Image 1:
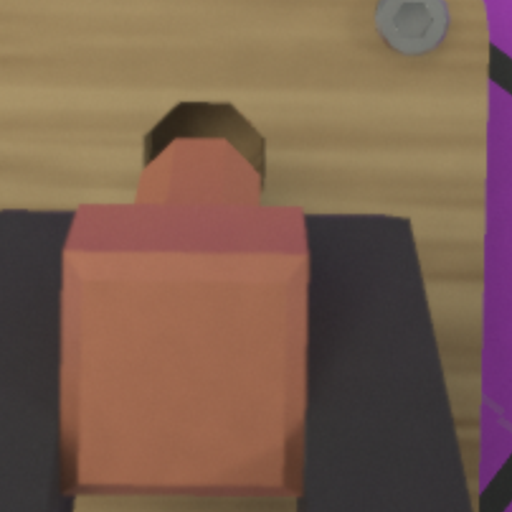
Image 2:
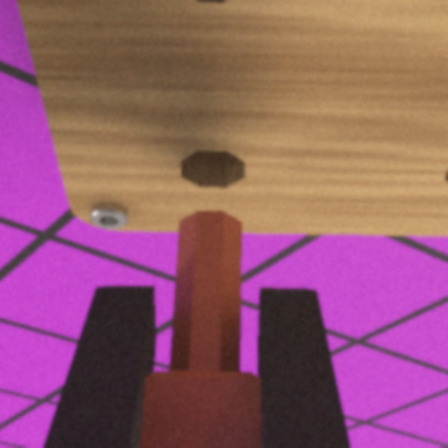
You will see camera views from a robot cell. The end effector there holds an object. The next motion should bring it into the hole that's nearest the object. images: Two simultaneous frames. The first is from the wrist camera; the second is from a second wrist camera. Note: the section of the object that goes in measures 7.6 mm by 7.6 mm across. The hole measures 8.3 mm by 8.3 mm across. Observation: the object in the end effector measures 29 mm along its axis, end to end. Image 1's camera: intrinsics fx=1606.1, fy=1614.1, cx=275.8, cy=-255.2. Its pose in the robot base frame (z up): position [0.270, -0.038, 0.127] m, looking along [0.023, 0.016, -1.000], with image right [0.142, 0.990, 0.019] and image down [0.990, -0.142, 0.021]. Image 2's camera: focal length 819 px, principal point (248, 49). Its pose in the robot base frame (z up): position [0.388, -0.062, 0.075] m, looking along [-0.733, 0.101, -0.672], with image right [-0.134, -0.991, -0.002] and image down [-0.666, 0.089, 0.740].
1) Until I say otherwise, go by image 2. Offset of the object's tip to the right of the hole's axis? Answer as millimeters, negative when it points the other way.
0
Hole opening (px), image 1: (203, 162)
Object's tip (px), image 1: (199, 196)
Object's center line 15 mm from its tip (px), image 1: (192, 278)
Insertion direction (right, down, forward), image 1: [-0.02, -0.02, 1.00]
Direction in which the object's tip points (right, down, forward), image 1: [-0.02, -0.02, 1.00]
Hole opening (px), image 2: (212, 170)
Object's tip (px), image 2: (210, 225)
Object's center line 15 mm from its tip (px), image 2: (206, 346)
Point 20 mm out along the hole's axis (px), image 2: (207, 319)
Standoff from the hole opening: 8 mm
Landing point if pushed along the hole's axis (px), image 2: (212, 170)
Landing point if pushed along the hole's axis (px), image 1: (203, 161)
